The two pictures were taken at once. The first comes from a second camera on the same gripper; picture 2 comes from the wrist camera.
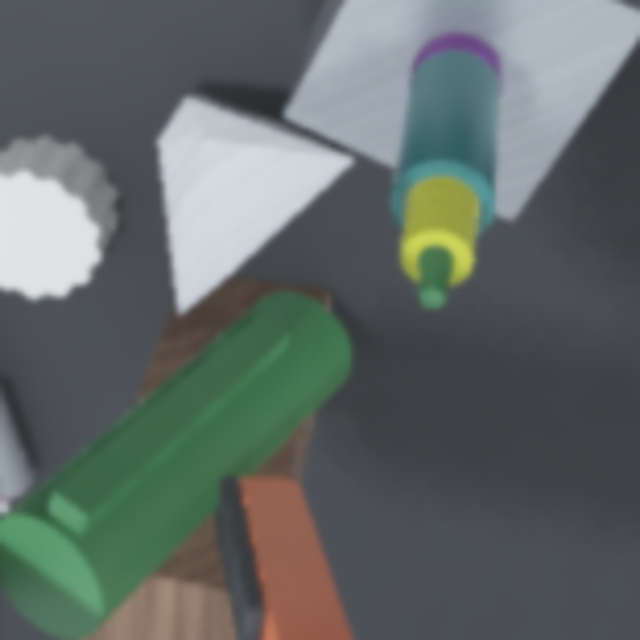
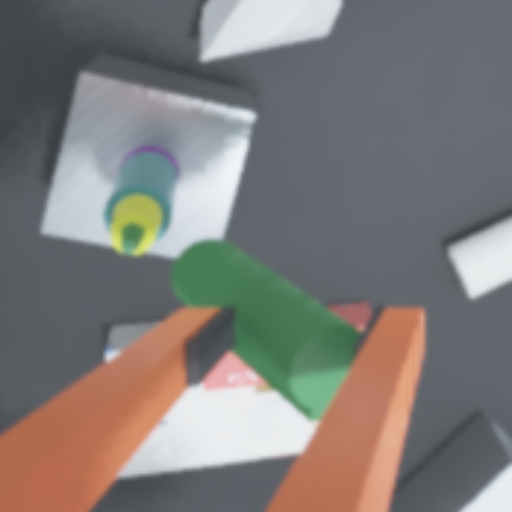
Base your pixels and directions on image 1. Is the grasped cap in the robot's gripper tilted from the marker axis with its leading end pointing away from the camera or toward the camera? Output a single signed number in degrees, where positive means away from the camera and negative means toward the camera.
2
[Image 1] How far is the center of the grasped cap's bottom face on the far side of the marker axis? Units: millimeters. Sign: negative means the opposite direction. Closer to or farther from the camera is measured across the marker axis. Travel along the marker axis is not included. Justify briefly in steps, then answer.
Image 1: leading end at [300, 341], marker at [432, 299]
Image 2: leading end at [207, 272], marker at [129, 247]
Let g be the gap along the axis, d the offset away from image 1's camera, and s the offset to the right in image 1
s ≈ -13.9 mm
In image 1 it looks 6.8 mm out along the axis: 0.56 g + 0.83 d + 0.06 s = 6.8
In image 2 it looks 1.6 mm out along the axis: 0.29 g - 0.9 d + 0.32 s = 1.6
Solving: g = 16.0 mm, d = -1.6 mm
So: -1.6
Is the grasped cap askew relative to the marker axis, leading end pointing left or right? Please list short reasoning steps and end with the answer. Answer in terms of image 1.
Leading end at [300, 341]
30 mm back along its center line: [155, 474]
If it were straight, that would be at [258, 521]
The difference has a component of 109.8 px left
At about 10.36 px/mm, that's 109.8 / 10.36 = 10.6 mm
Its back end leans asin(10.6 / 30) = 21° that way, so its leading end points right
So: Right
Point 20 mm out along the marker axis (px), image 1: [421, 400]
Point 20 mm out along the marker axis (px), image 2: [120, 280]
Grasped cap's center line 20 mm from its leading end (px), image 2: [252, 306]
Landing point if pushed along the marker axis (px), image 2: [207, 247]
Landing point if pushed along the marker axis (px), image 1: [318, 267]
